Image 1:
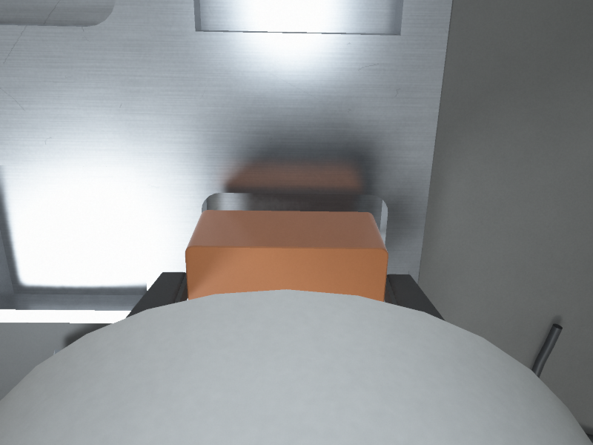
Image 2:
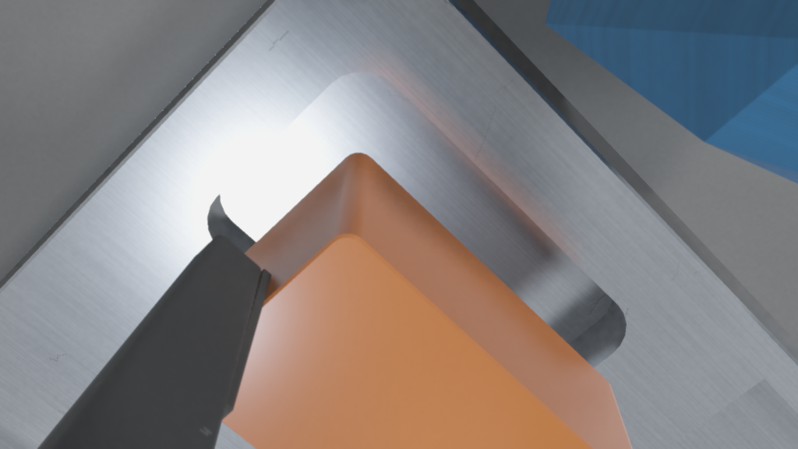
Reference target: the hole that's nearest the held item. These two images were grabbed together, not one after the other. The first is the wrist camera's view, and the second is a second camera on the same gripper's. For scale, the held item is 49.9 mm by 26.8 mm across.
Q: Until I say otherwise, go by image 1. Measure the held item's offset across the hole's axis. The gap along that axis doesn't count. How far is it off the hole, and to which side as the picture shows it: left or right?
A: 2.3 mm to the left
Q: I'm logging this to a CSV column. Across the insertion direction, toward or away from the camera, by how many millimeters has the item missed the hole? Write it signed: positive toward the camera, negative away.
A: 2.5
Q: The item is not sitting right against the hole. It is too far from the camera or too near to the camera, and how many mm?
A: Too near to the camera, by 2.5 mm.
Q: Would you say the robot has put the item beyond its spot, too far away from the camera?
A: No
